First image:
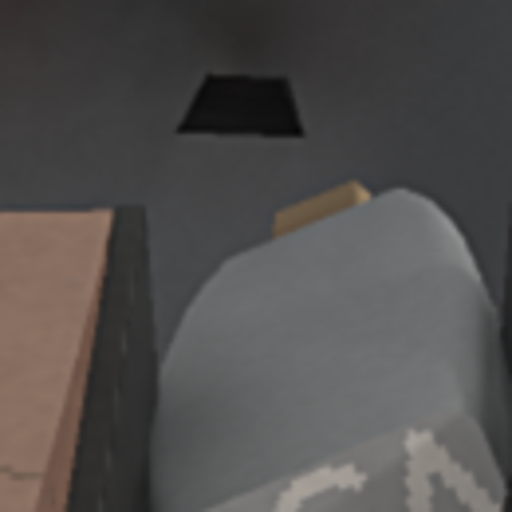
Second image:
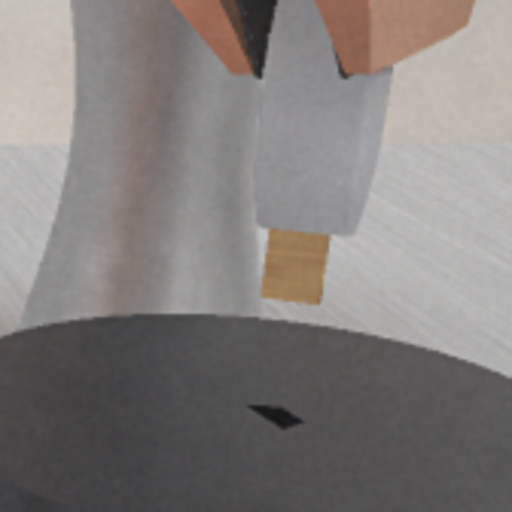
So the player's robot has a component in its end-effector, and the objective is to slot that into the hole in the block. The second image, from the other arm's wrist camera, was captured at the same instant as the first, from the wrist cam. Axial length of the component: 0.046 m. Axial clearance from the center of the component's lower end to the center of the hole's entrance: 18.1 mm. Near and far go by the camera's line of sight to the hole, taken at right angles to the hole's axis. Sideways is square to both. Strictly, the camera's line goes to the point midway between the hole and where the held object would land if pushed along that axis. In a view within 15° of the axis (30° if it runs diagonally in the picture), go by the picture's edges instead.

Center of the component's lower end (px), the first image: [326, 221]
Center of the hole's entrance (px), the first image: [244, 105]
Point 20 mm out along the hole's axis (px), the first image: [285, 200]
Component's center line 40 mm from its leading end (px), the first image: [332, 456]
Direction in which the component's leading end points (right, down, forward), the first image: [-0.08, -0.09, 0.99]
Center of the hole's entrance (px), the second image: [278, 415]
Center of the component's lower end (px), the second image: [295, 301]
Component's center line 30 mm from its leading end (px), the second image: [326, 75]
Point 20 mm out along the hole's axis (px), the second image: [297, 280]
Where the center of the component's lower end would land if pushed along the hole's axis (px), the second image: [277, 425]
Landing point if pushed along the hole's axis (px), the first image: [284, 134]

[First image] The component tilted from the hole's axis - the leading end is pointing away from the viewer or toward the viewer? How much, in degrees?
Away, 12°

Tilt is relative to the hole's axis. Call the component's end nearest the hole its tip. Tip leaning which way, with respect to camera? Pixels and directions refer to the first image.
Away from the camera.

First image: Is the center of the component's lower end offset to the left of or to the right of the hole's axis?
Right

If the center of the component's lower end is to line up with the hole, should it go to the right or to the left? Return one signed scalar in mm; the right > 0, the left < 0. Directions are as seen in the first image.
-1.8

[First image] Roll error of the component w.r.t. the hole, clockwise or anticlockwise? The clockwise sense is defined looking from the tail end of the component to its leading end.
Anticlockwise

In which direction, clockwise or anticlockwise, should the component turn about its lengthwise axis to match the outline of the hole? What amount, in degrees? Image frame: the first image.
Clockwise, 28°

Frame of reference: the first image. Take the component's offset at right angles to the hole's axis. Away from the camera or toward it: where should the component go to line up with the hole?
Toward it
